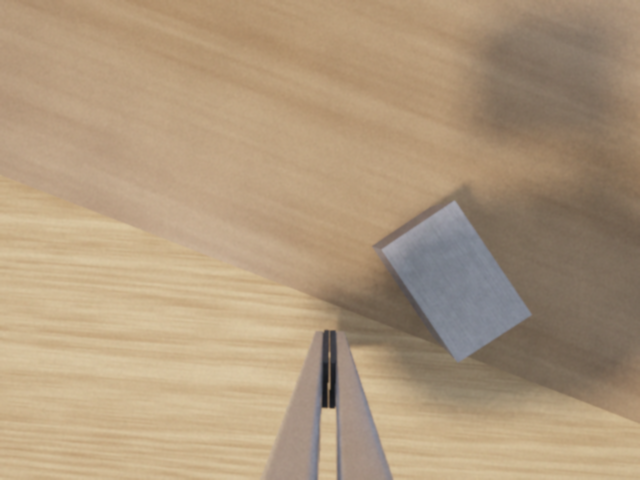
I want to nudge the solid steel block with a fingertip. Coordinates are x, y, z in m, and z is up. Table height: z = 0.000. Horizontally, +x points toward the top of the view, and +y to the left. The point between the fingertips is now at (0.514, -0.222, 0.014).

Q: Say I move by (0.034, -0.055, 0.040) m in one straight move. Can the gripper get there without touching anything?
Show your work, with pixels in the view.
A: Path of the gripper's tip: (329, 350) to (570, 262)
Height above the table: 0.014 m to 0.054 m
Nothing is in the way.
Answer: Yes.
